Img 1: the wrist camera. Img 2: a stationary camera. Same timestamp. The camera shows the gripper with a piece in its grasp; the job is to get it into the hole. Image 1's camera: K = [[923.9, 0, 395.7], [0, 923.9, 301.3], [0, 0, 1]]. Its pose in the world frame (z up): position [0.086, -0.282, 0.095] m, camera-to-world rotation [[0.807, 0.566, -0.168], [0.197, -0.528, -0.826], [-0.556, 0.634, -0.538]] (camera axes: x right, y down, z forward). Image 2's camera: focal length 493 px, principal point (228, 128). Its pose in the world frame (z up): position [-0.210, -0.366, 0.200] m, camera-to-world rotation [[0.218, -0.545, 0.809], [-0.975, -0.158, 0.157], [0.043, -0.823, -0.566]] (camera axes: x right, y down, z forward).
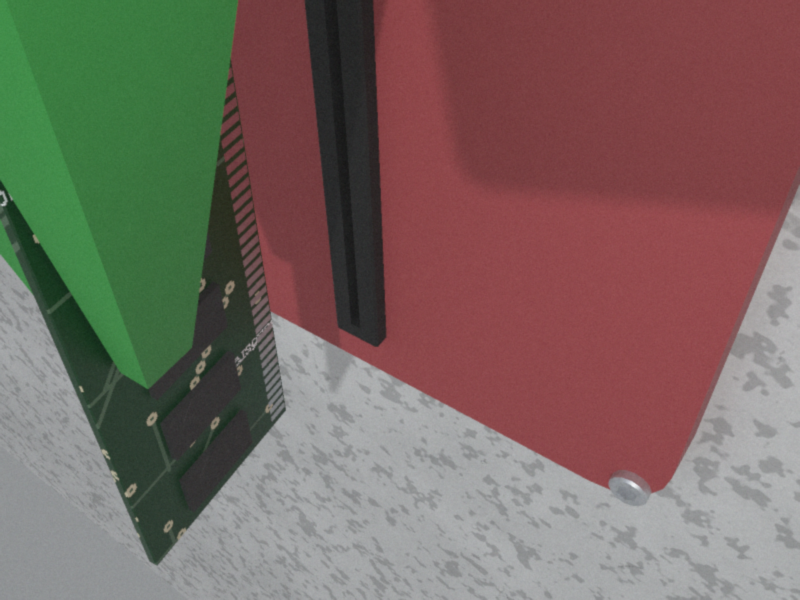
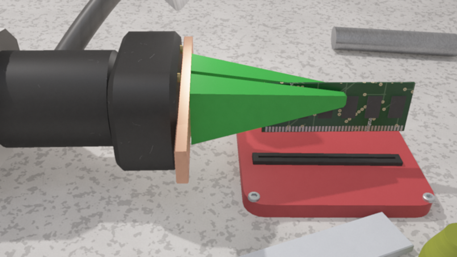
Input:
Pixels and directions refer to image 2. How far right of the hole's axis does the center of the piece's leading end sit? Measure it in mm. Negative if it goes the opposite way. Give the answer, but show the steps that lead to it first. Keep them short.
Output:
Leading end at (332, 131), hole at (327, 157)
Gap along the axis ≈ 20.0 mm
Pushed straight in, it lands at (327, 157)
Its miss has a component of 0.1 px right
Scale that way ≈ 1.63 px/mm
Offset = 0.1 / 1.63 = 0.1 mm
So: 0.1
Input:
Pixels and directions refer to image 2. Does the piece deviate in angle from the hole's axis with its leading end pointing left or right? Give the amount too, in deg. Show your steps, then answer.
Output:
Leading end at (332, 131)
30 mm back along its center line: (339, 86)
If it were straight, that would be at (341, 87)
The difference has a component of 2.1 px left
At about 1.79 px/mm, that's 2.1 / 1.79 = 1.2 mm
Its tail end leans asin(1.2 / 30) = 2° that way, so its leading end points right
So: right, 2 degrees
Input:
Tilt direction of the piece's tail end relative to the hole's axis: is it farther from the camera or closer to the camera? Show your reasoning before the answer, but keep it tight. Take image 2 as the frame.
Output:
Leading end at (332, 131)
30 mm back along its center line: (339, 86)
If it were straight, that would be at (341, 87)
The difference has a component of 1.0 px farther from the camera
At about 0.84 px/mm, that's 1.0 / 0.84 = 1.2 mm
Its tail end leans asin(1.2 / 30) = 2° that way, so its leading end points closer to the camera
So: farther
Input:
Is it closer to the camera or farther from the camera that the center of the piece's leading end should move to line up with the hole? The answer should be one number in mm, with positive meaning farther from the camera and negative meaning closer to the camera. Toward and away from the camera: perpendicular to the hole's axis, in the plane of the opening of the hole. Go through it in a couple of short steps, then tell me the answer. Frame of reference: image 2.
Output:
Image 2: leading end at (332, 131), hole at (327, 157)
Image 1: leading end at (251, 214), hole at (340, 133)
Let g be the gap along the axis, d the offset away from image 2's camera, and s the offset to the right in image 2
s ≈ 0.1 mm
In image 2 it looks 16.1 mm out along the axis: 0.81 g + 0.59 d = 16.1
In image 1 it looks 0.1 mm across the axis (down is positive): 0.94 d + 0.34 s = 0.1
Solving: g = 19.8 mm, d = 0.1 mm
So: -0.1
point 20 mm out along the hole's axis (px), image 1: (251, 214)
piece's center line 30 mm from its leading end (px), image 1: (92, 368)
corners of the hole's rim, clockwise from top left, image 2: (260, 155), (392, 156), (393, 158), (261, 157)
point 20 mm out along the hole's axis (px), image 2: (332, 131)
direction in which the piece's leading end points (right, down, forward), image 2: [-0.02, 0.85, 0.53]
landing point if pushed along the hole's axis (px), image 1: (340, 133)
